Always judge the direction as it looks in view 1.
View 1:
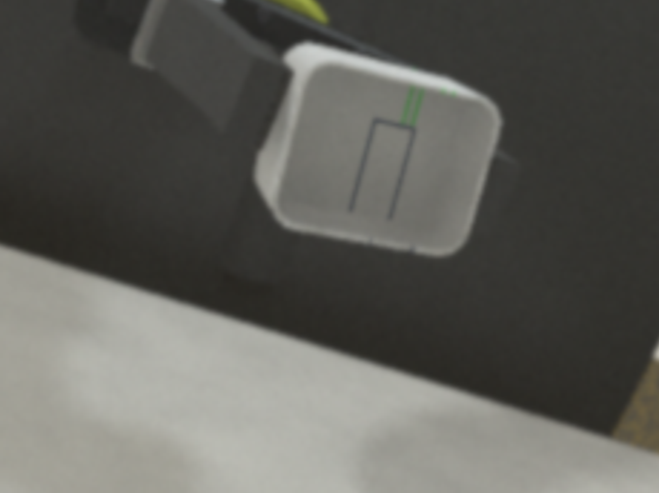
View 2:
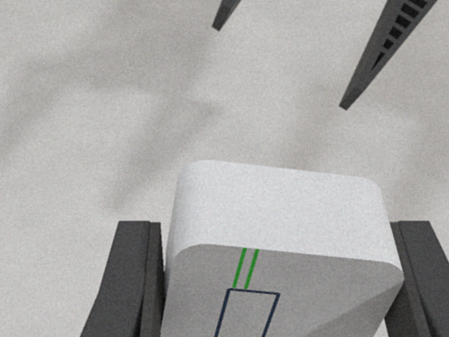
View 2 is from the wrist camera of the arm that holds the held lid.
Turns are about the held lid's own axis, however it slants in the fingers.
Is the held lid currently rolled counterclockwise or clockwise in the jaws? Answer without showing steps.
Counterclockwise
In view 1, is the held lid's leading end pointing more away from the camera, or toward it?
Toward
